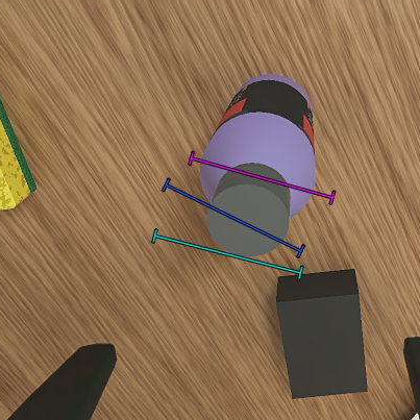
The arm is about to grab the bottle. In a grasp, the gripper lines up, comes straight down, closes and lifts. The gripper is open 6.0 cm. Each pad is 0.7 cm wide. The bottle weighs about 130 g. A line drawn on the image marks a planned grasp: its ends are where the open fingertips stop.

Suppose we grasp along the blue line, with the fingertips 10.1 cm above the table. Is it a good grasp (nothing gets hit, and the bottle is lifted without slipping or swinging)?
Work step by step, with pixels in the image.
Open fingertips: (166, 184) and (300, 251)
Way in: clear.
The fingers overlap it by 2.5 cm from their tips.
They meet a corner or a slope.
That's too steep for friction to hold.
Answer: No
